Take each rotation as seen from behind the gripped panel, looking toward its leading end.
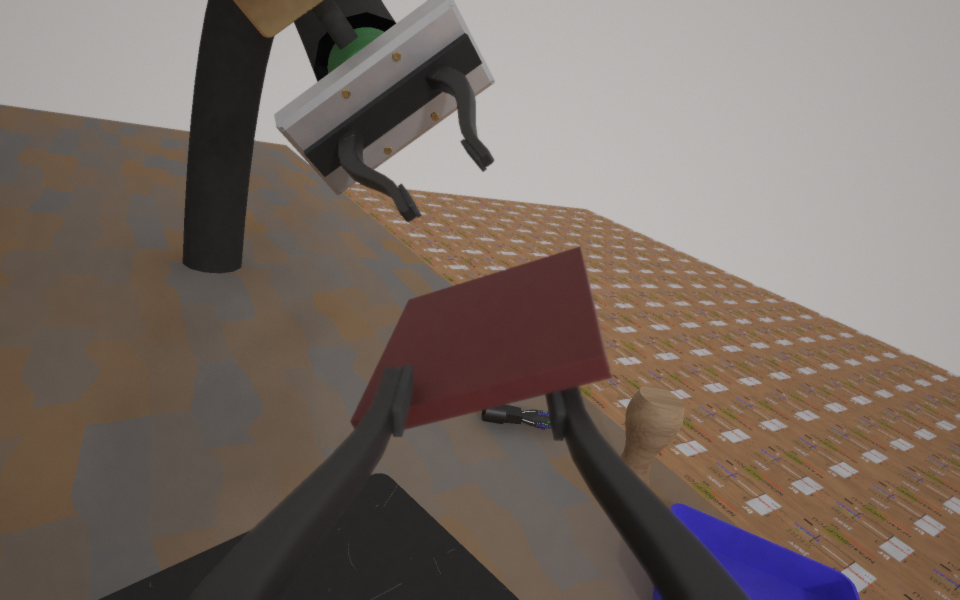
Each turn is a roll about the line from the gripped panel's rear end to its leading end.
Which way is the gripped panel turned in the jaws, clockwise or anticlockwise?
Anticlockwise
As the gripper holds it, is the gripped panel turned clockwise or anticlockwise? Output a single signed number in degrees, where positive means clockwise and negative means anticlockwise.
-22
